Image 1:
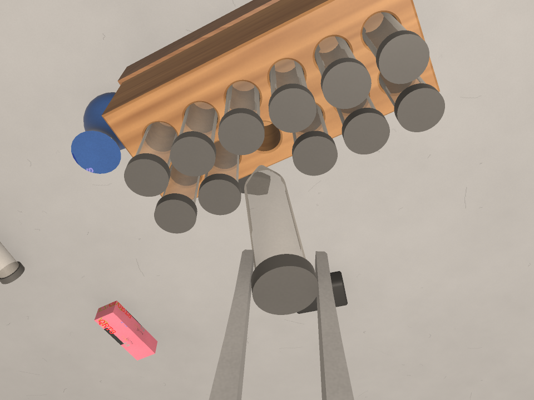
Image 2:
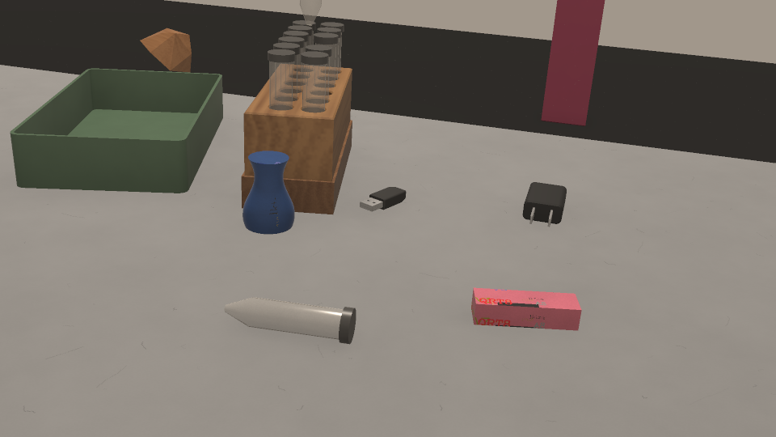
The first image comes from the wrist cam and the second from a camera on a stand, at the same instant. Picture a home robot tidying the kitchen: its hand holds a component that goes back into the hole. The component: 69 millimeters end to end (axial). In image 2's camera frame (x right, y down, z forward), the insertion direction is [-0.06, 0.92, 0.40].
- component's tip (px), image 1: [261, 169]
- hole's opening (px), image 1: [264, 137]
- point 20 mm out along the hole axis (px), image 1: [265, 156]
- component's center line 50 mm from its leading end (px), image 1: [277, 248]
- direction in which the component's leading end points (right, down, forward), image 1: [-0.11, -0.55, 0.83]
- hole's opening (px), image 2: [321, 92]
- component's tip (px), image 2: [309, 24]
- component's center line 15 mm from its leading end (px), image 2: [310, 4]
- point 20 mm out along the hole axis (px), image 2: [321, 66]
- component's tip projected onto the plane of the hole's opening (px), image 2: [308, 90]
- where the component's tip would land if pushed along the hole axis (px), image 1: [259, 118]

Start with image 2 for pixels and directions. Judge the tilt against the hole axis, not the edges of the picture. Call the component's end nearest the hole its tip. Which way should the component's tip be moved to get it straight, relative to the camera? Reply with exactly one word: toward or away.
away

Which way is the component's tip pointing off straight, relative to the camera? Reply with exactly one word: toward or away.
toward

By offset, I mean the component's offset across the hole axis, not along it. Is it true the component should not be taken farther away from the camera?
Yes

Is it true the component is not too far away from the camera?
No

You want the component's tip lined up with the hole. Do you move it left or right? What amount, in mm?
right, 10 mm

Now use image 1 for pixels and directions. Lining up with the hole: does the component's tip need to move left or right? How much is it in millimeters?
right, 2 mm

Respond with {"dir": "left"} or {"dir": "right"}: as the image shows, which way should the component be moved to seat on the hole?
{"dir": "right"}

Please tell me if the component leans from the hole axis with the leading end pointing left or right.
left
